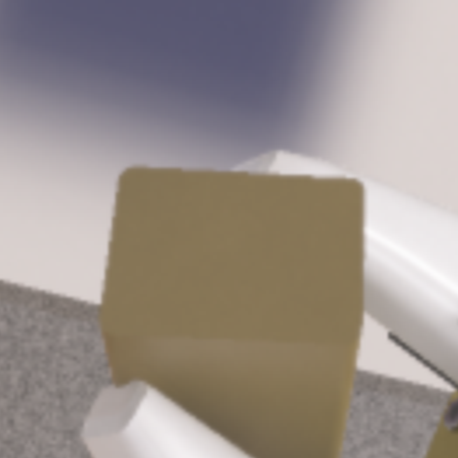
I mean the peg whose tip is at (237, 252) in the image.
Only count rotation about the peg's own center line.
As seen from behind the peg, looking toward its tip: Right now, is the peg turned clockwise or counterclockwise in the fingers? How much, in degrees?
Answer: clockwise, 22 degrees
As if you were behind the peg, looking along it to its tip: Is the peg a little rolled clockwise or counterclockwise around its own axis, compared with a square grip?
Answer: clockwise
